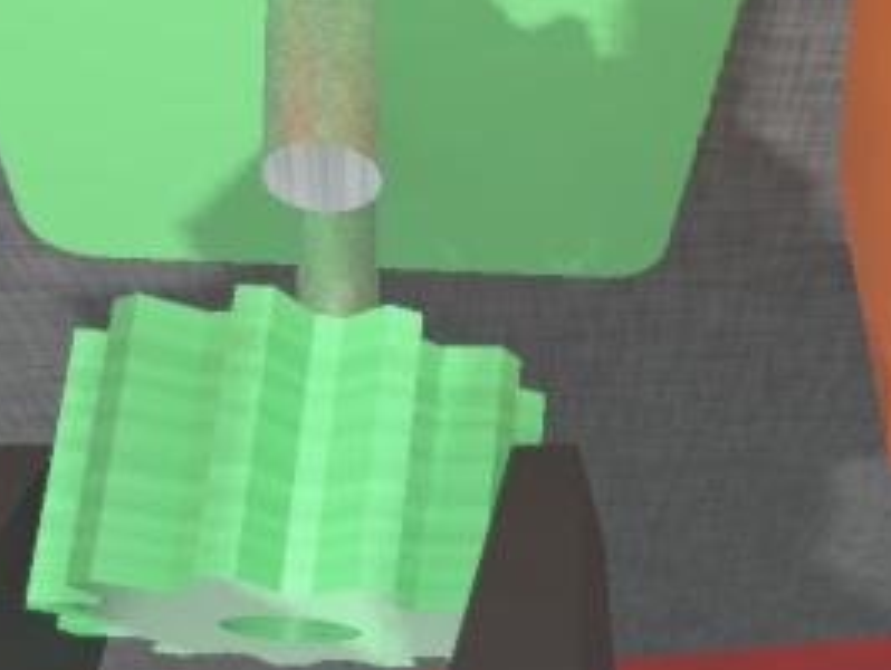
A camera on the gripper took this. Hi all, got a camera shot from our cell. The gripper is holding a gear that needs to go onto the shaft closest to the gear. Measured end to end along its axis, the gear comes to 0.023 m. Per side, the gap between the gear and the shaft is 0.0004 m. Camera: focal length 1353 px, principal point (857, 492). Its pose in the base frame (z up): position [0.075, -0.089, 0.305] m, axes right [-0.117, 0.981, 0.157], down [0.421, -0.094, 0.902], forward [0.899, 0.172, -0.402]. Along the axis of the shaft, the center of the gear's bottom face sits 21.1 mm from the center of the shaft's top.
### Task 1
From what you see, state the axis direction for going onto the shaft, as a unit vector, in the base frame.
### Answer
[0.00, 0.00, -1.00]
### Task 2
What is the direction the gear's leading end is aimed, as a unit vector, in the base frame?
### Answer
[-0.14, 0.14, -0.98]
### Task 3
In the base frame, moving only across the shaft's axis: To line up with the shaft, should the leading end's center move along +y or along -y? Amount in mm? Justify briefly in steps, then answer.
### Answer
Move right ≈ 0.0 mm, along [0.22, 0.97, 0.00]
Move farther from the camera ≈ -1.9 mm, along [0.97, -0.22, 0.00]
y: 0.0 × 0.97 + -1.9 × -0.22 = 0.4 mm
Final answer: 0.4 mm +y
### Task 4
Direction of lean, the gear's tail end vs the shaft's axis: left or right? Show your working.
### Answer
Leading end at (322, 379)
20 mm back along its center line: (295, 596)
If it were straight, that would be at (322, 585)
The difference has a component of 26.6 px left
At about 12.66 px/mm, that's 26.6 / 12.66 = 2.1 mm
Its tail end leans asin(2.1 / 20) = 6° that way, so its leading end points right
Final answer: left
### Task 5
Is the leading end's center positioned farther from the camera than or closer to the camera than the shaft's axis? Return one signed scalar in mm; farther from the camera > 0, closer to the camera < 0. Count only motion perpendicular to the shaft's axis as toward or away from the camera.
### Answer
1.9
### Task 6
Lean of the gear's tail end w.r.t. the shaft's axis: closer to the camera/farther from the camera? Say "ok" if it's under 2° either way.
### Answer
farther
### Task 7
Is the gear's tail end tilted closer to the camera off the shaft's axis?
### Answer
no
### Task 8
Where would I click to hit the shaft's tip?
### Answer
(322, 178)
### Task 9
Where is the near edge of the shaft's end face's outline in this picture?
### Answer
(322, 141)
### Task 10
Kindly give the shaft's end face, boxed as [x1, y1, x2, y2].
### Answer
[261, 141, 380, 212]
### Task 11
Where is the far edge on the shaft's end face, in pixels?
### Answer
(322, 211)
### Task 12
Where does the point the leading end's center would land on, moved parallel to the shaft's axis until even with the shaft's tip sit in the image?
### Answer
(322, 190)
